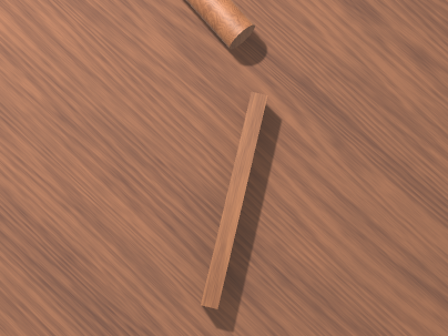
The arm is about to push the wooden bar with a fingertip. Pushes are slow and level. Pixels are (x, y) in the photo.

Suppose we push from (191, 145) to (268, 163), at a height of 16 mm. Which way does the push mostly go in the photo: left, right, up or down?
right

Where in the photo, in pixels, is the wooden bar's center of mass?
(234, 199)

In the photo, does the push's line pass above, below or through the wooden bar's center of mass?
Above it

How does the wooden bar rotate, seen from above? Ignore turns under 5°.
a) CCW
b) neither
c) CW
c
